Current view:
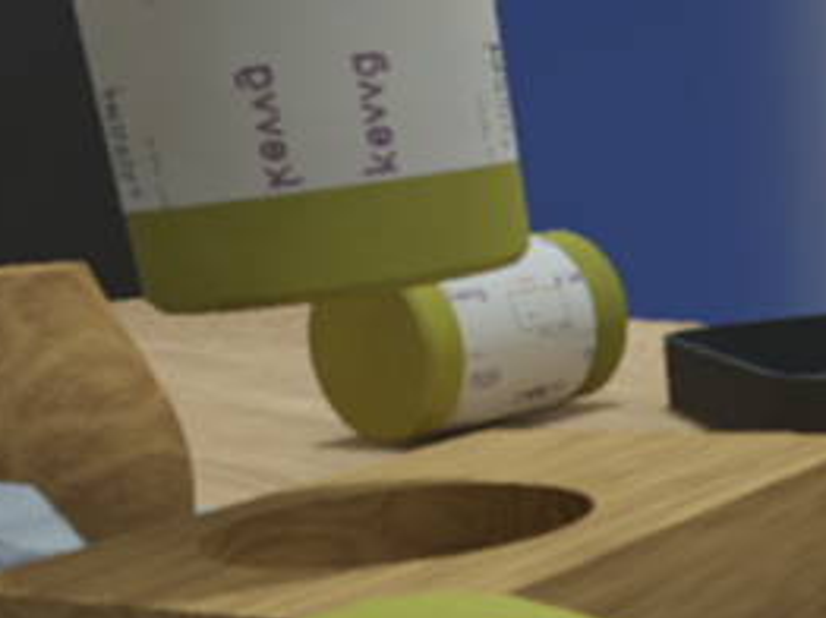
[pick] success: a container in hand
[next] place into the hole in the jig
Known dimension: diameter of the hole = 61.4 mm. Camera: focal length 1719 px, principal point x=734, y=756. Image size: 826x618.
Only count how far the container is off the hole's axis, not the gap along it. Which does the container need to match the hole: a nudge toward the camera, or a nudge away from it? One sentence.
It needs a nudge toward the camera.
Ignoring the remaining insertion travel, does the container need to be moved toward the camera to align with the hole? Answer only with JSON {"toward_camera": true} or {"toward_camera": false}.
{"toward_camera": true}
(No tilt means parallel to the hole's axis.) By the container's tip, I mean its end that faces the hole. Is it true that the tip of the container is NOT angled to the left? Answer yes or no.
yes
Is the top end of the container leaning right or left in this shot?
Left.
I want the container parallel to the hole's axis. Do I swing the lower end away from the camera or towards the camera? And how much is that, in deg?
towards, 1°
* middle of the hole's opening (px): x=399, y=521
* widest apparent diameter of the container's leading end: 361 px
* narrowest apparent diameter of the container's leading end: 26 px
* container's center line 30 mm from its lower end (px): x=304, y=81
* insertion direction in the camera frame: [0.07, 0.94, 0.34]
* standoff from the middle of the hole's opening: 35.2 mm
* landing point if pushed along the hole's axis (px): x=376, y=506
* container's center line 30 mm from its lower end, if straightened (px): x=314, y=80
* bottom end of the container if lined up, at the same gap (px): x=366, y=289
